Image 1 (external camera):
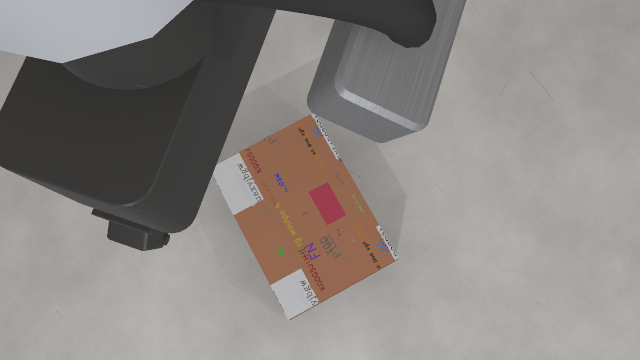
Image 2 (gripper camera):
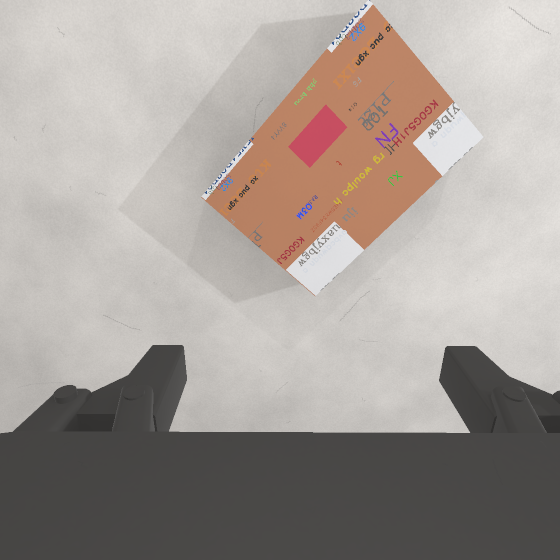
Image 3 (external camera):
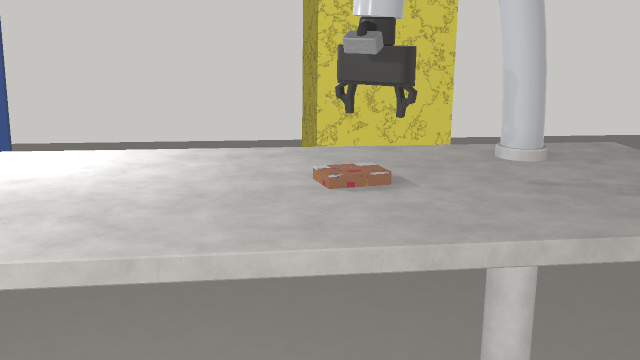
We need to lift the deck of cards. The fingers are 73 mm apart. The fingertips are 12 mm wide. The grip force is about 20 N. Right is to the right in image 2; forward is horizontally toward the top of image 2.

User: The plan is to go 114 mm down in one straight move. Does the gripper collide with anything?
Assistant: Yes.
